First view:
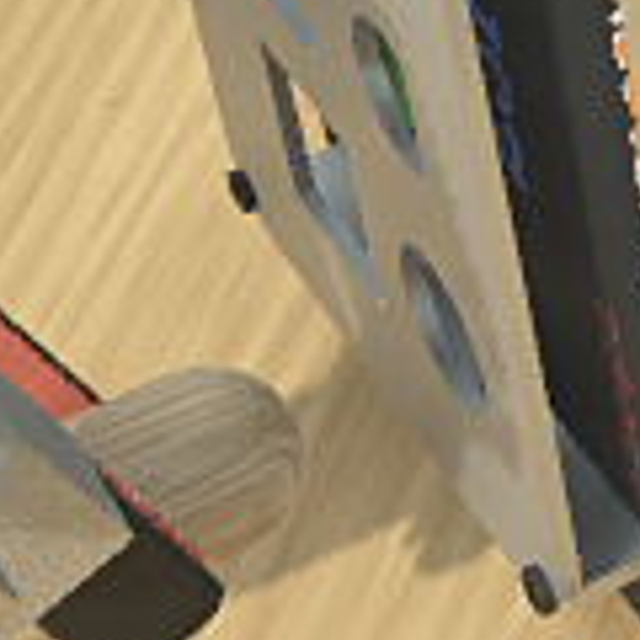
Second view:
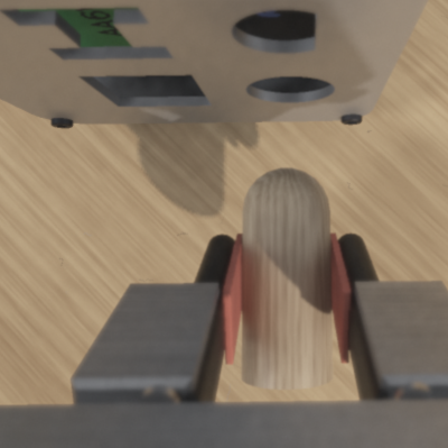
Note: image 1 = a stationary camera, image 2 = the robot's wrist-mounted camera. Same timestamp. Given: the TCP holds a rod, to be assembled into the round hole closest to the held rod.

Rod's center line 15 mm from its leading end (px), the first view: (173, 477)
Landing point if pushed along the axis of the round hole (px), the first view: (444, 354)
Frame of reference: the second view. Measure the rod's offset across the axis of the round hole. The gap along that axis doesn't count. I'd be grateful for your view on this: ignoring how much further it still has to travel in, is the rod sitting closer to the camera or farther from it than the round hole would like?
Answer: farther
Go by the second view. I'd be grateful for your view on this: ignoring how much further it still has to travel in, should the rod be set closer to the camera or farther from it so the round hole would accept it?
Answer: closer
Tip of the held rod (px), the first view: (293, 422)
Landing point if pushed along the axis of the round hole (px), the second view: (285, 95)
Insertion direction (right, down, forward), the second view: [-0.01, -0.99, 0.14]
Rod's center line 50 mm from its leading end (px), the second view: (287, 372)
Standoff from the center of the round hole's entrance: 19.4 mm
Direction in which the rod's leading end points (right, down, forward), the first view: [0.84, -0.37, 0.39]
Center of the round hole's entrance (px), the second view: (290, 90)
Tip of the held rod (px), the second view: (286, 168)
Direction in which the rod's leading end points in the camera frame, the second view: [-0.01, -0.99, 0.14]
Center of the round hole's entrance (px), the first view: (443, 331)
